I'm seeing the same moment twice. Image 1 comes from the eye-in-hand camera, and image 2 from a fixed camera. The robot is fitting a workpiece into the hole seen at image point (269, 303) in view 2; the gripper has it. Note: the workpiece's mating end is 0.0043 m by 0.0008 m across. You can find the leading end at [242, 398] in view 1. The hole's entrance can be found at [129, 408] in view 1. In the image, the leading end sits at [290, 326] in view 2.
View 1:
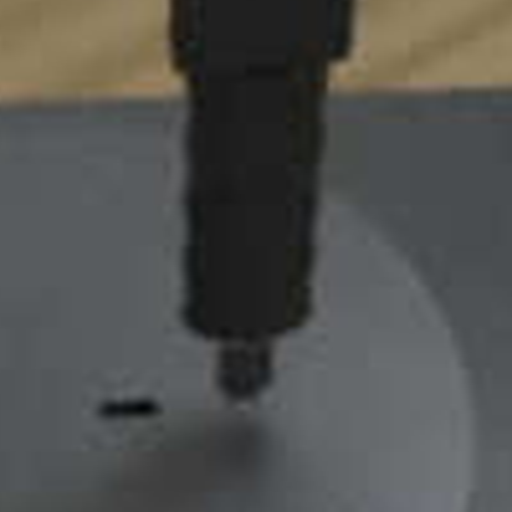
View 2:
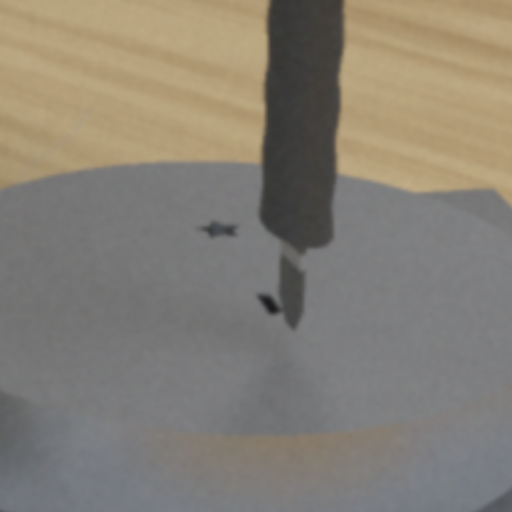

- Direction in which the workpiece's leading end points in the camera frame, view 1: [-0.02, 0.76, 0.65]
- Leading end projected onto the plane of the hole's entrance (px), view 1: [244, 412]
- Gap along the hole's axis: 1.8 mm
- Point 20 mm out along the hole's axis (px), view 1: [105, 233]
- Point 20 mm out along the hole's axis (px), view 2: [280, 107]
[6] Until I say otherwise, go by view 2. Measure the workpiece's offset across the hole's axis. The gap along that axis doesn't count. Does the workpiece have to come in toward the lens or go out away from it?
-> out
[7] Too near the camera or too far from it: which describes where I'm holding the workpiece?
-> Too near the camera.
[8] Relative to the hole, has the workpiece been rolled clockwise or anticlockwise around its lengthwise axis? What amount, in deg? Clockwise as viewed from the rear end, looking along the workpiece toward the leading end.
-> Anticlockwise, 9 degrees
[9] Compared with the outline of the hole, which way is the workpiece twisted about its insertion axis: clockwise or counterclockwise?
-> It's twisted counterclockwise.
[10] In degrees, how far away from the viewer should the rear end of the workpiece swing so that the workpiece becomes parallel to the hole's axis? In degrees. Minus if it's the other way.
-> 5
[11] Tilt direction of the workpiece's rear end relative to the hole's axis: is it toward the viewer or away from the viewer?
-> Toward
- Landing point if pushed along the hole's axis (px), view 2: [289, 343]
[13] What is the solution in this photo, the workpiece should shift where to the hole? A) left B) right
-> A
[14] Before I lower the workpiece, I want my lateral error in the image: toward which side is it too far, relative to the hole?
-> The right.
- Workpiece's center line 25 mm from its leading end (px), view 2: [303, 78]
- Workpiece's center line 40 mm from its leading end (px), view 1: [259, 31]
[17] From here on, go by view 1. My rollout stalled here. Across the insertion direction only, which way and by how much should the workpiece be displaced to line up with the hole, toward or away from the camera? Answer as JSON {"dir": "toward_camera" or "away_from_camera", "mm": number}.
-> {"dir": "away_from_camera", "mm": 1.7}
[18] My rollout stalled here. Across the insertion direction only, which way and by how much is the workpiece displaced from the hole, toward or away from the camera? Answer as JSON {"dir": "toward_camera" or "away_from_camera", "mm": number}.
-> {"dir": "toward_camera", "mm": 1.7}
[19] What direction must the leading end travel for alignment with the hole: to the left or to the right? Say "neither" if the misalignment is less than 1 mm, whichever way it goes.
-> Left
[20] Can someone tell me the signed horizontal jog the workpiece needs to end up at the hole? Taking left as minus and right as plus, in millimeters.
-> -8.8 mm
